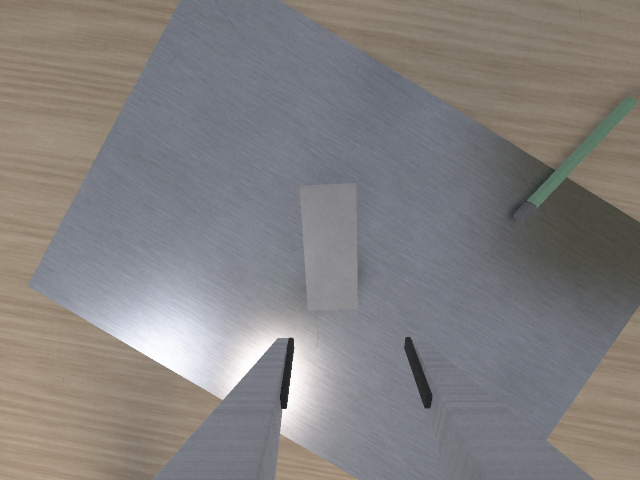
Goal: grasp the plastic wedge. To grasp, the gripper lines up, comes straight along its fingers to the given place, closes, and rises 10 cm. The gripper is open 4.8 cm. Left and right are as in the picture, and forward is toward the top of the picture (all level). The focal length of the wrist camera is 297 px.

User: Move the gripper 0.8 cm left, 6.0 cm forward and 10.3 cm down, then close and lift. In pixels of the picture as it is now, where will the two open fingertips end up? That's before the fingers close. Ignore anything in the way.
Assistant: (297, 212) and (359, 211)

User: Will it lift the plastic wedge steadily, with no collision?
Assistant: Yes.
